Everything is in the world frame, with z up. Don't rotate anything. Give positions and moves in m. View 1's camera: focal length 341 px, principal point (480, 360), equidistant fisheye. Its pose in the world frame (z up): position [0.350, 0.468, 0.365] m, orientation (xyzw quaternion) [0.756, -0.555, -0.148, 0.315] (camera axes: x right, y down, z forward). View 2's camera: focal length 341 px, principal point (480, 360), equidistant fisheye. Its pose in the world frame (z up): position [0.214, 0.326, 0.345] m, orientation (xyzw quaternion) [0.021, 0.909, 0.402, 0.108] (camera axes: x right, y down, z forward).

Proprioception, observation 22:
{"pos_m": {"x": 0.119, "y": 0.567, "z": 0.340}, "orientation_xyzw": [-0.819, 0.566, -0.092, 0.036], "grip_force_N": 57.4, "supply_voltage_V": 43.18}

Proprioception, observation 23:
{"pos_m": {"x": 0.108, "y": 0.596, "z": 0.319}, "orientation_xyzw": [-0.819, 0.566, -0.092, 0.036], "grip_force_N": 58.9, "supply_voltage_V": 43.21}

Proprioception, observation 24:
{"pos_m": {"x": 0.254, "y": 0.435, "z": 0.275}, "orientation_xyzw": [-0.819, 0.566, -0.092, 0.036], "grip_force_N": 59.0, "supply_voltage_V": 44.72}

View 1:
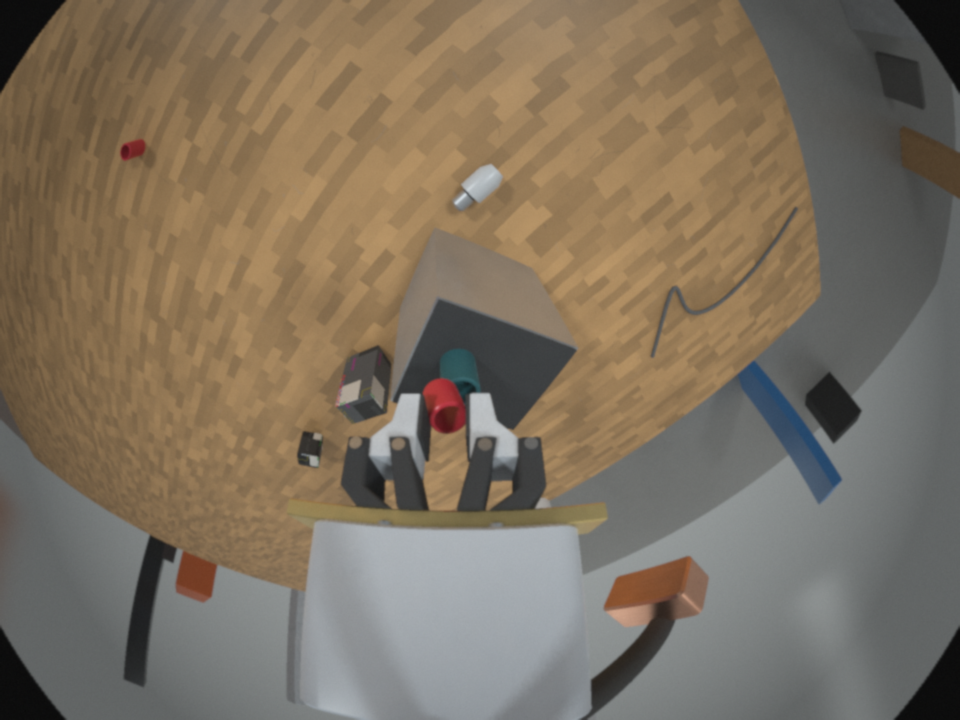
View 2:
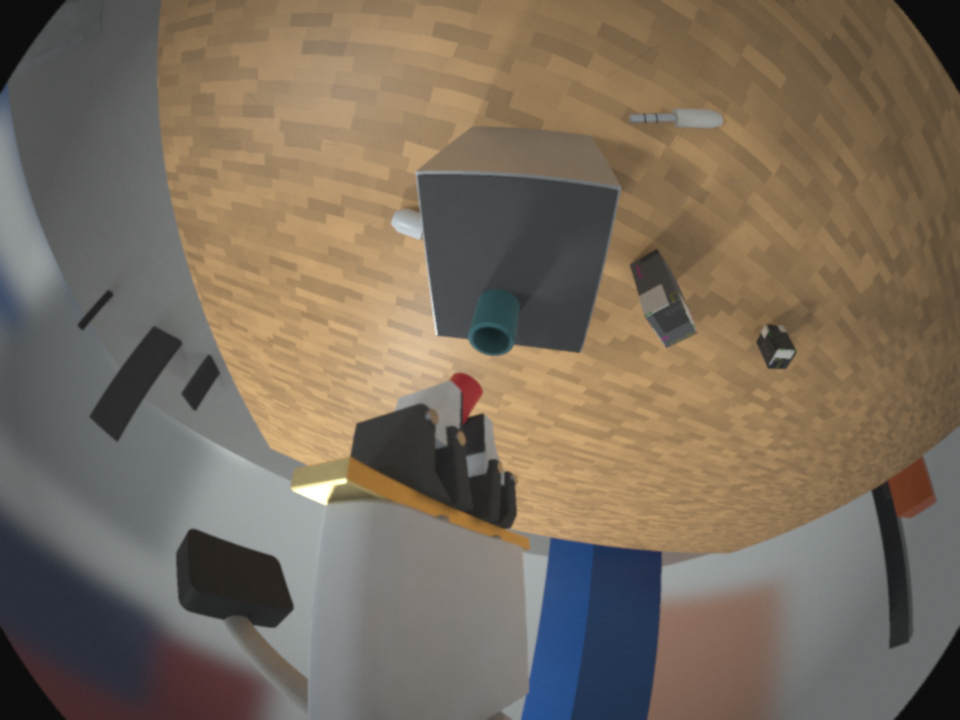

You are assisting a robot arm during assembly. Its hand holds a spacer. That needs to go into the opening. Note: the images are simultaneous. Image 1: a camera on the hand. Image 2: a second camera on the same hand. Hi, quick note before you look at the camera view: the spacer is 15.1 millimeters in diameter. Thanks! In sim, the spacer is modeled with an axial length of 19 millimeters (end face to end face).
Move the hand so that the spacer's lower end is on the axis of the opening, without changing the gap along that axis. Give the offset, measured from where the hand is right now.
{"x": -0.009, "y": -0.014, "z": 0.000}
